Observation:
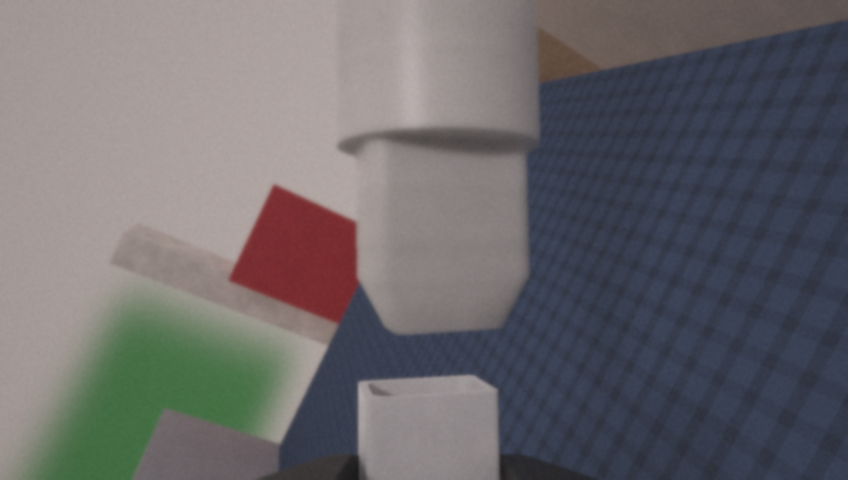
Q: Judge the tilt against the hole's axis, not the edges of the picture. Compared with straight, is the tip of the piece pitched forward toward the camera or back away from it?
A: The tip is pitched back away from the camera.

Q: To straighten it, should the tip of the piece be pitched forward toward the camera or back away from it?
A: The tip should be pitched forward toward the camera.

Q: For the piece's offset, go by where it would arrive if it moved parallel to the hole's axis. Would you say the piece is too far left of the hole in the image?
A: No

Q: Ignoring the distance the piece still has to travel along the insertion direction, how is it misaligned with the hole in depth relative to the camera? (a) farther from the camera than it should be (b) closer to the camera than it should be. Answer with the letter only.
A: b
